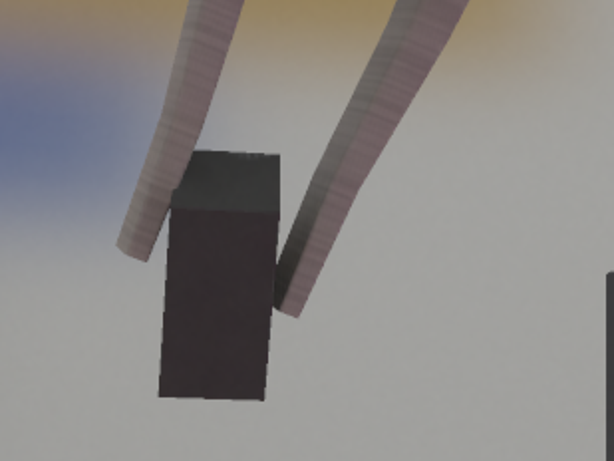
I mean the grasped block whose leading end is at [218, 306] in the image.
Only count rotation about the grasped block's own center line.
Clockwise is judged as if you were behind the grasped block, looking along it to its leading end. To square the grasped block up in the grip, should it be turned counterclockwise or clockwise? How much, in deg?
21.1 degrees counterclockwise

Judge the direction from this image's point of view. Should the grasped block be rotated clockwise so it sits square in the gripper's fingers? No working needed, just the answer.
Yes

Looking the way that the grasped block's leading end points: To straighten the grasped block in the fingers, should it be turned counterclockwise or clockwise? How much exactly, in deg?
21.1 degrees counterclockwise
